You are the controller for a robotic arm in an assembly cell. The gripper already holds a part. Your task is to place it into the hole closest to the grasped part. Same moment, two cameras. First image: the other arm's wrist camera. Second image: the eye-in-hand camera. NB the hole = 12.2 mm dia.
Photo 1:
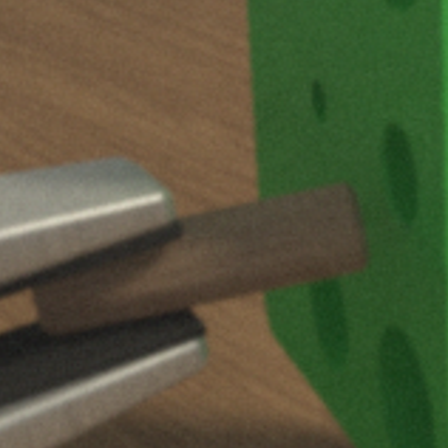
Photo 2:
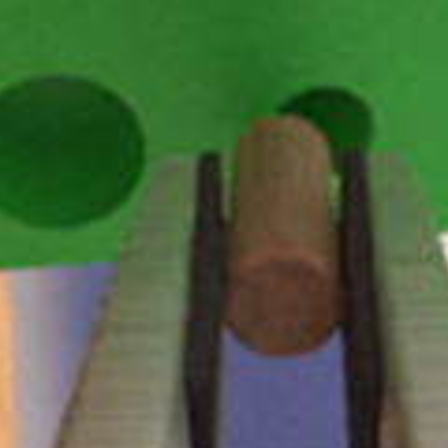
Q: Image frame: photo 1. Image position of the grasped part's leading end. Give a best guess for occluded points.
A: (362, 224)

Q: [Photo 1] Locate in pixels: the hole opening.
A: (398, 176)

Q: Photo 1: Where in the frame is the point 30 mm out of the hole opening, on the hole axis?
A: (152, 213)

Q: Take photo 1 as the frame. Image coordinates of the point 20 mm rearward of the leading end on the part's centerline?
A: (197, 259)

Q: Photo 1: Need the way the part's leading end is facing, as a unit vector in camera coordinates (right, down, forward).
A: [0.98, -0.21, 0.06]

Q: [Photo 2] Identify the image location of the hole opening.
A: (321, 134)

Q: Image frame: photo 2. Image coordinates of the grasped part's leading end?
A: (280, 158)

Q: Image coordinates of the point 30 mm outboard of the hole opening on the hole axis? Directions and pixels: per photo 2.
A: (375, 284)

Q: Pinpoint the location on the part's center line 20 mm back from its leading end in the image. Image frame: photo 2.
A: (281, 223)

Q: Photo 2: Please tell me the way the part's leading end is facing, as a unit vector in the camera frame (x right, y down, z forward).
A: [-0.02, -0.39, 0.92]

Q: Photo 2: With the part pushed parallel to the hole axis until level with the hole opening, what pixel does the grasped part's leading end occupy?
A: (274, 137)

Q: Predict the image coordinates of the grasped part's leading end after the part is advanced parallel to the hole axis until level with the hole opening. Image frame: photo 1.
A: (399, 218)

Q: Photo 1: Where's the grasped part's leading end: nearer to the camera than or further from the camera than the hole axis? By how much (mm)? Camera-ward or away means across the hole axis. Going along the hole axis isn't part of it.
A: 2.1 mm further

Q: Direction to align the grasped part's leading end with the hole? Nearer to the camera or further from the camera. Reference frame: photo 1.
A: nearer

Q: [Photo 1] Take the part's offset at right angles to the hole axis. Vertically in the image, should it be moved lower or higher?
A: Higher

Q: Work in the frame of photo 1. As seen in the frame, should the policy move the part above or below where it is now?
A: Above

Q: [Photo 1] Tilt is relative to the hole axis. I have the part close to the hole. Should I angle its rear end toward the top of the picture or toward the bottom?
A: Top

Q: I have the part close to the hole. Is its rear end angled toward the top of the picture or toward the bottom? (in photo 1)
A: Bottom

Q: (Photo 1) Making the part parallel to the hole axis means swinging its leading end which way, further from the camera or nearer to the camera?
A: further

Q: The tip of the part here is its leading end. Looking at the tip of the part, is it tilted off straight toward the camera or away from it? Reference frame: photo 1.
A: Toward
